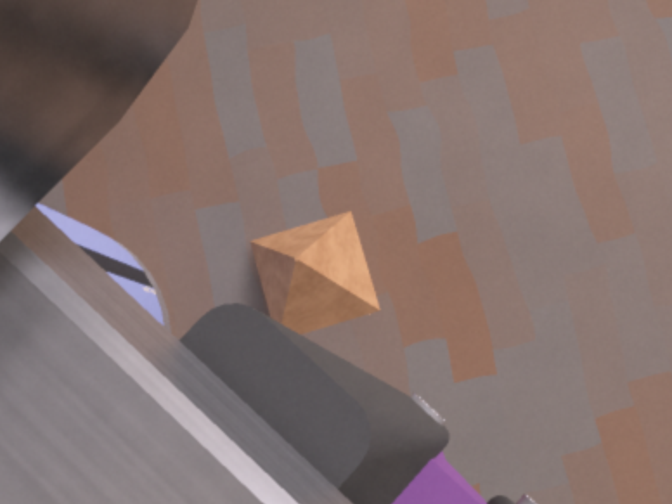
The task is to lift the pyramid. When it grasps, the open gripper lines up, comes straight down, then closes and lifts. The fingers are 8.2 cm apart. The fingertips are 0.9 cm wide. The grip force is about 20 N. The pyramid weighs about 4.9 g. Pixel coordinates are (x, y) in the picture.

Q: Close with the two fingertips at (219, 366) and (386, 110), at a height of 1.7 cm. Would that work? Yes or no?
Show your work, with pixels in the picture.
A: Way in: clear.
The fingers overlap it by 0.9 cm from their tips.
They meet a corner or a slope.
That's too steep for friction to hold.
Answer: No
